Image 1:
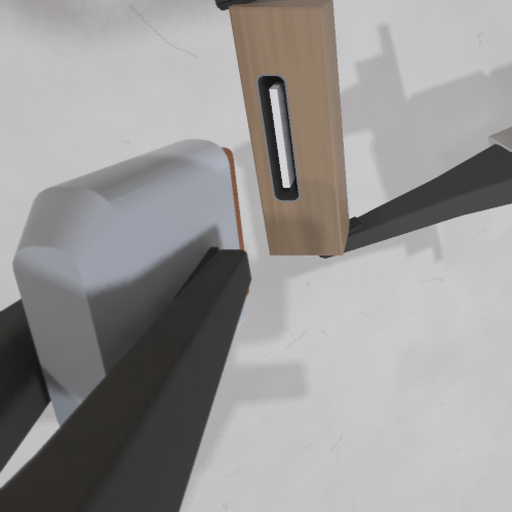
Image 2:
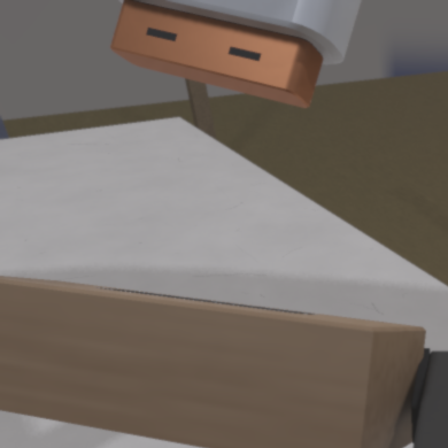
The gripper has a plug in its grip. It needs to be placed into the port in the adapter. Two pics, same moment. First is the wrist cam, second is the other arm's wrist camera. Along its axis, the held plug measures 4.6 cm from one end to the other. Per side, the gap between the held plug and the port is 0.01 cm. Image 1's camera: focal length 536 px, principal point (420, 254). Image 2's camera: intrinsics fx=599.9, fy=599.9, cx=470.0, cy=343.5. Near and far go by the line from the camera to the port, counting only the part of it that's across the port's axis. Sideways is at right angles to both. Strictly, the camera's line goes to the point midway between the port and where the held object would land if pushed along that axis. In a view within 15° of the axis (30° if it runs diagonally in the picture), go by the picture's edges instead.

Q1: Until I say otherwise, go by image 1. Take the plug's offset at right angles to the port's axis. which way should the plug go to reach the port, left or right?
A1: right
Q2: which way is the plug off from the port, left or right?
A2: left
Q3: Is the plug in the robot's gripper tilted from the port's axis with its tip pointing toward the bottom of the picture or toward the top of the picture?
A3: down
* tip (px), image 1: (227, 225)
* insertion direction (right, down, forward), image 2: [-0.12, 0.99, 0.05]
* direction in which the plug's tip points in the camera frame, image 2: [-0.30, 0.95, 0.03]
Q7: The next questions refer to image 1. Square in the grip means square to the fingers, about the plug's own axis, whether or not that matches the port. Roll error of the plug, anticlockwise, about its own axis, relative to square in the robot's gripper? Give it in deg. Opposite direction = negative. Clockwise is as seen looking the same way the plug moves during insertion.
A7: 0
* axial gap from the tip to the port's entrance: 31.1 mm
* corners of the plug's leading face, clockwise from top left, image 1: (202, 146), (232, 147), (250, 296), (222, 295)
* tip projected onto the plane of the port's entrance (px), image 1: (267, 164)
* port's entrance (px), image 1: (279, 142)
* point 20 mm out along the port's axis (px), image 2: (220, 152)
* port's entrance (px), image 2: (206, 301)
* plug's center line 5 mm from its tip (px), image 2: (218, 44)
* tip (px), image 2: (208, 78)
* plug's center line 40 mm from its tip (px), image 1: (100, 327)
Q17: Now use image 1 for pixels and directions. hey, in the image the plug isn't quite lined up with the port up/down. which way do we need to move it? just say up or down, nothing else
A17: up
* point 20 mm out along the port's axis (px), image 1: (257, 175)
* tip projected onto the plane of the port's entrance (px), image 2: (187, 297)
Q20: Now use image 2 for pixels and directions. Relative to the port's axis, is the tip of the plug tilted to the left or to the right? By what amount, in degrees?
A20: left, 10°
